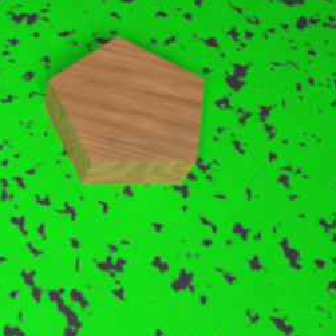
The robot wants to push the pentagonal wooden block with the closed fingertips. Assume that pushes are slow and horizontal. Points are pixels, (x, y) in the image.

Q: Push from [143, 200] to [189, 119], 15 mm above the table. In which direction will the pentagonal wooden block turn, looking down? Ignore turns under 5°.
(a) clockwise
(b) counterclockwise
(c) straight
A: b
